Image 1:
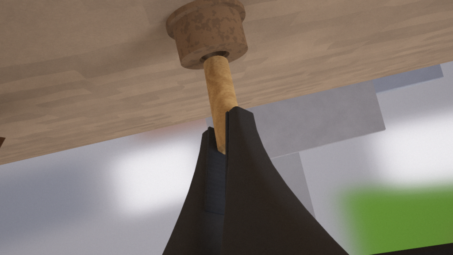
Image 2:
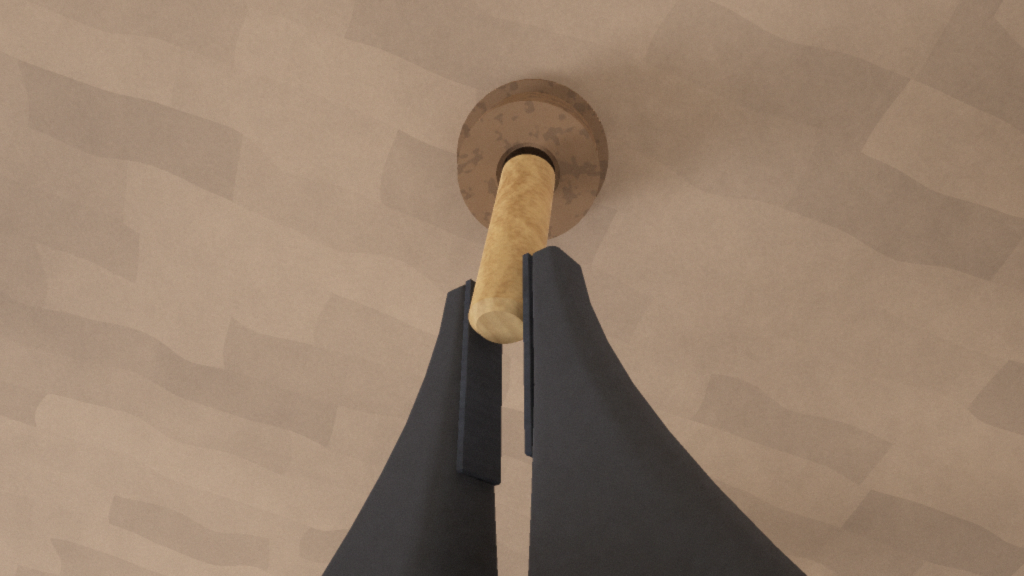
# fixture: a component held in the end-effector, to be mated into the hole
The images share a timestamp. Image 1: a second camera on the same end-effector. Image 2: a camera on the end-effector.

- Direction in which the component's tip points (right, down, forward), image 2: [0.13, -0.71, 0.69]
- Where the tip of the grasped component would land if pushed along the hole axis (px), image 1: (214, 57)
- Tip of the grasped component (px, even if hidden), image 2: (529, 172)
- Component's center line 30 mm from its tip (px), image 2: (503, 310)
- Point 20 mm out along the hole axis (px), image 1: (228, 114)
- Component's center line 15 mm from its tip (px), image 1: (222, 98)
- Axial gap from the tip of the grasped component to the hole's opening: 1.3 mm
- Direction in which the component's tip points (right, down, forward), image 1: [-0.17, -0.89, 0.42]
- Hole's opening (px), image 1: (214, 57)

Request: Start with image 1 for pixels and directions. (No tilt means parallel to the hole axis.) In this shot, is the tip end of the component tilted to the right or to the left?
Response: It's tilted to the right.

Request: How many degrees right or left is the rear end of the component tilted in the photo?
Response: 2° left.
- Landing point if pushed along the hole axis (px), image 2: (529, 171)

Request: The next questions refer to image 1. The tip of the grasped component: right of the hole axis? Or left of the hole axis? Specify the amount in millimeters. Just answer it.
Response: Left, 0.1 mm
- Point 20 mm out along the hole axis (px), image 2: (518, 210)
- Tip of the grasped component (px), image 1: (215, 61)

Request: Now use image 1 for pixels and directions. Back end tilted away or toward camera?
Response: toward

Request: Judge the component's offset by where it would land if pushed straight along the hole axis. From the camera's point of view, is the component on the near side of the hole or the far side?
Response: The far side.

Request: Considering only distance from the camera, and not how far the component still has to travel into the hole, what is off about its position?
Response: It is too far from the camera
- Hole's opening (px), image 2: (528, 174)

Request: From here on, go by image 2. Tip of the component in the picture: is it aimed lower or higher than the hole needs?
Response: higher

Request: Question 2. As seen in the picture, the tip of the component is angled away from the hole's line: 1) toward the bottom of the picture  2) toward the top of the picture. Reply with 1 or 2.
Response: 2

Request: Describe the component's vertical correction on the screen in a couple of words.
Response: Move it down

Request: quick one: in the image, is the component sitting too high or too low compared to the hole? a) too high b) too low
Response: a
